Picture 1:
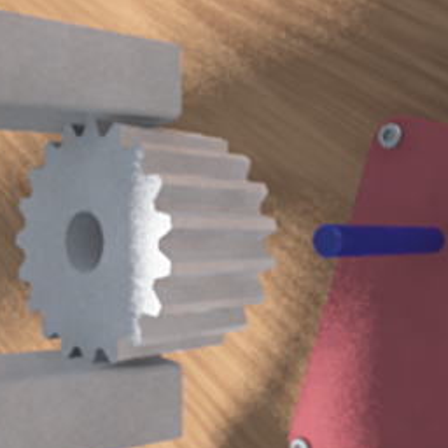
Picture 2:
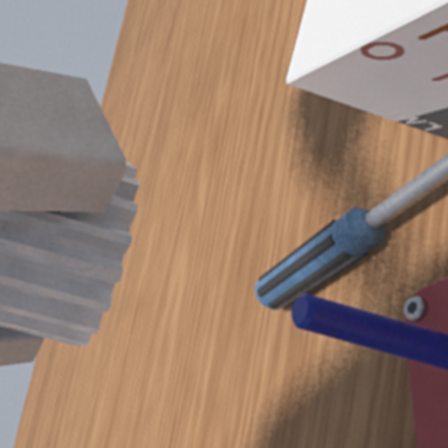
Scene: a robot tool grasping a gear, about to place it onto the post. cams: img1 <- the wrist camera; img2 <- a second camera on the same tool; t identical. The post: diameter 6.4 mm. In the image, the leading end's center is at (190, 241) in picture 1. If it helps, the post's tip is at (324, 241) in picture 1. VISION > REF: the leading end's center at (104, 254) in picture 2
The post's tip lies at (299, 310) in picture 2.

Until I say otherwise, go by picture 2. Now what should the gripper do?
It's lined up and straight, so guide it straight on.
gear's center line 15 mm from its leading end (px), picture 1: (112, 241)
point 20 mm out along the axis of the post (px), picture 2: (194, 280)
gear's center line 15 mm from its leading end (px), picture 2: (17, 229)
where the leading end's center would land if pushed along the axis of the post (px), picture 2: (298, 309)
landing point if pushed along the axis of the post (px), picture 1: (325, 240)
